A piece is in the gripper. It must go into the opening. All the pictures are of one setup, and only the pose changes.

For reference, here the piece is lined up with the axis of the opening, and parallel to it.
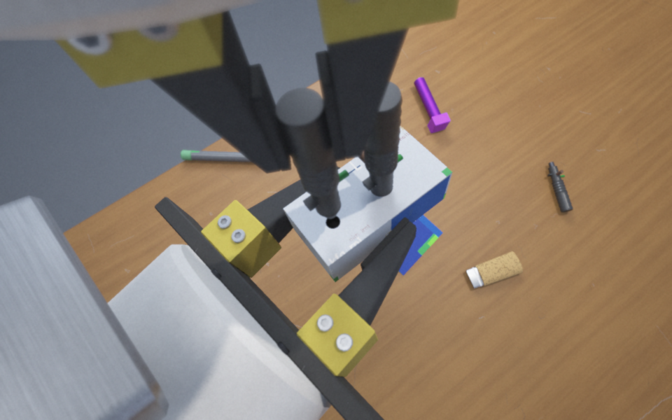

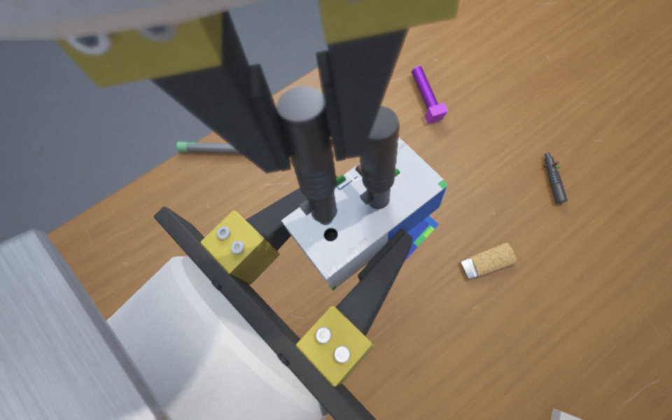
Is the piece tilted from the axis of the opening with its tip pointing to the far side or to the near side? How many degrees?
6 degrees to the near side

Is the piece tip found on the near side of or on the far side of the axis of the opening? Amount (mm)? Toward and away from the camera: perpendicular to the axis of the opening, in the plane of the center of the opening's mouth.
1.3 mm to the far side

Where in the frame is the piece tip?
[325, 219]

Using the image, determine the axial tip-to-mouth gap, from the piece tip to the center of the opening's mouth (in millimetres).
10.9

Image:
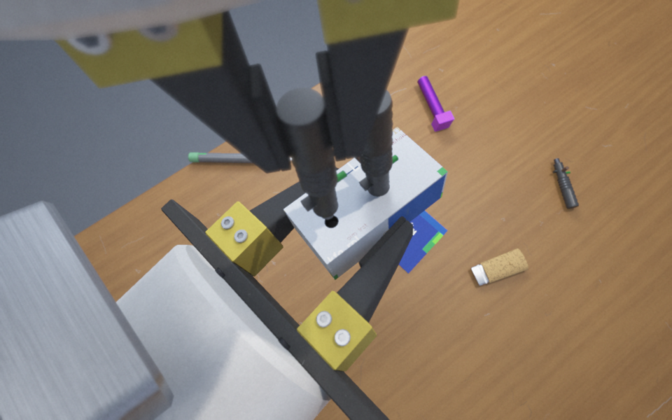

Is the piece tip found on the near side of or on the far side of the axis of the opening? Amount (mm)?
1.9 mm to the near side

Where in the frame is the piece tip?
[327, 213]

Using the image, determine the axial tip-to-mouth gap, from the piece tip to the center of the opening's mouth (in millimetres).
10.8

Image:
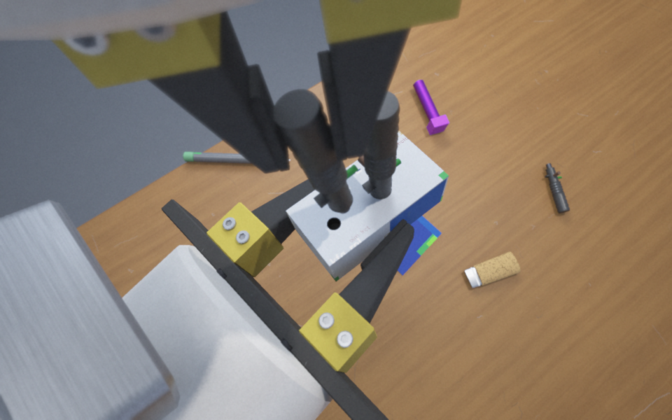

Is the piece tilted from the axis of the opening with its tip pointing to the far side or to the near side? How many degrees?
1 degree to the far side

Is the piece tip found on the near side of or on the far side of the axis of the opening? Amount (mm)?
1.0 mm to the near side

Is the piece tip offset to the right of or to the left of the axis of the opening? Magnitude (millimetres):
4.3 mm right

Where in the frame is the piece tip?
[343, 207]

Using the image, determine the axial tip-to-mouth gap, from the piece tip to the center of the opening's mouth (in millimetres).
12.2

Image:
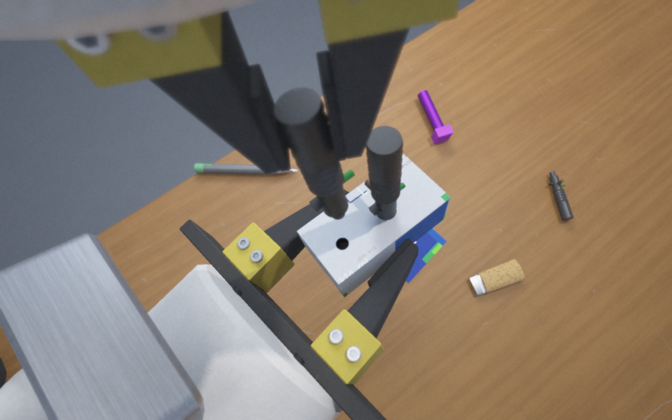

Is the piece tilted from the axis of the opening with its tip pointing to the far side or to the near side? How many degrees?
1 degree to the near side

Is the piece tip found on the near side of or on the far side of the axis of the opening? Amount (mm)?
0.7 mm to the far side

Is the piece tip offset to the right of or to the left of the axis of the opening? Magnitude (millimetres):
1.6 mm right

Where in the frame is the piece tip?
[338, 213]

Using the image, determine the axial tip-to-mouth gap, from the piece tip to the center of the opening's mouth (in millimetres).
22.8

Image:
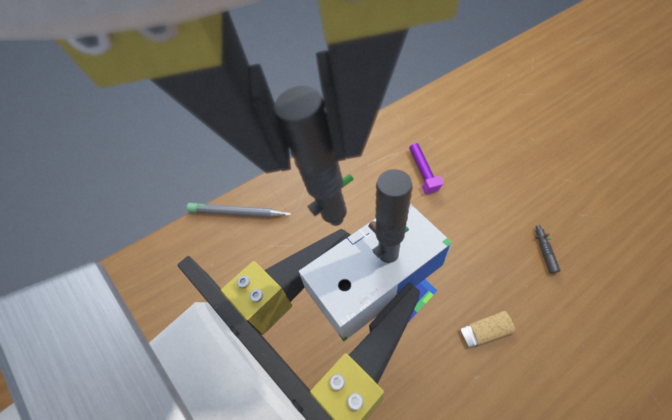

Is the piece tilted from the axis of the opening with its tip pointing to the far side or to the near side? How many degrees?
2 degrees to the far side

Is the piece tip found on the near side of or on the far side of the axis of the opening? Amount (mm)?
9.1 mm to the far side

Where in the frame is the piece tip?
[336, 219]

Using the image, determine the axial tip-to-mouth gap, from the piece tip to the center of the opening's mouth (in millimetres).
29.9

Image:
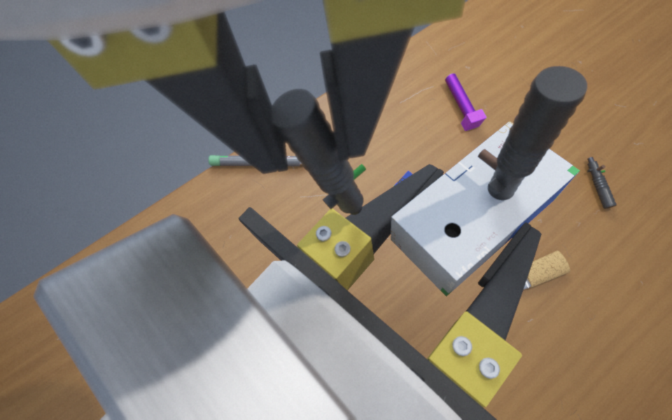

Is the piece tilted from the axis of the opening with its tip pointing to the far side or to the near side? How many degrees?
3 degrees to the far side

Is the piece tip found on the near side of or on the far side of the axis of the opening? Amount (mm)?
3.2 mm to the far side

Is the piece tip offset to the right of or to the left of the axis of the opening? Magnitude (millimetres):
29.5 mm left

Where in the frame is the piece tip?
[355, 208]

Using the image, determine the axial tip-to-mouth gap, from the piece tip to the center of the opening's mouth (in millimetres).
1.3
